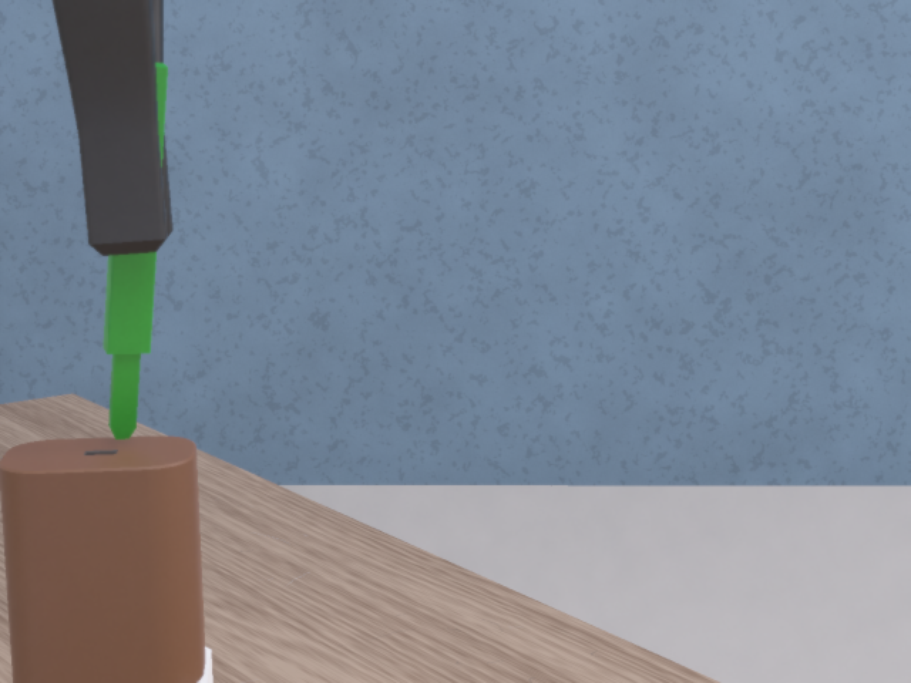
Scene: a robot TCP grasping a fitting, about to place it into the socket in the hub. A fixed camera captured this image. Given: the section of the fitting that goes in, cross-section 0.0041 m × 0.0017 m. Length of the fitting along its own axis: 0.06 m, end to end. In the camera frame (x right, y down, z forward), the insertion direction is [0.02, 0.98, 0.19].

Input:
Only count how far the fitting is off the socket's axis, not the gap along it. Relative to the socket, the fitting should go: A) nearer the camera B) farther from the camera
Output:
A
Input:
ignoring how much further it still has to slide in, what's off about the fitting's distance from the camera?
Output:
it's too far
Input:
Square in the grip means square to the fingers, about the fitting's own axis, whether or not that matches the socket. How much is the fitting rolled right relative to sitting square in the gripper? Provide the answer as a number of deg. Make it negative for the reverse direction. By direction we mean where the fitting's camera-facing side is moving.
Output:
19
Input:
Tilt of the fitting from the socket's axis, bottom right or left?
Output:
left
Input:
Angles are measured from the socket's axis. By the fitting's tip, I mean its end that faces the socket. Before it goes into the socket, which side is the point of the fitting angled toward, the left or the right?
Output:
It's angled toward the left.
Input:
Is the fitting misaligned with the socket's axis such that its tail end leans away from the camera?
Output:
no
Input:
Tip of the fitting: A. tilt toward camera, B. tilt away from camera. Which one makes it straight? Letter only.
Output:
A
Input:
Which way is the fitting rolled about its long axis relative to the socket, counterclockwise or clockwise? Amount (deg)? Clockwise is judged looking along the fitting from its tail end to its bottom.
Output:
counterclockwise, 18°
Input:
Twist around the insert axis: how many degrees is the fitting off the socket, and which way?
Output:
18°, counterclockwise
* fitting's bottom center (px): x=121, y=438
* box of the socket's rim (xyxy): [85, 450, 116, 454]
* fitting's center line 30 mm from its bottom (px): x=132, y=257
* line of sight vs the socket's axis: 76°
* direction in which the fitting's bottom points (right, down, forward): [-0.11, 0.95, 0.30]
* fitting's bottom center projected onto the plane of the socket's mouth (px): x=122, y=445
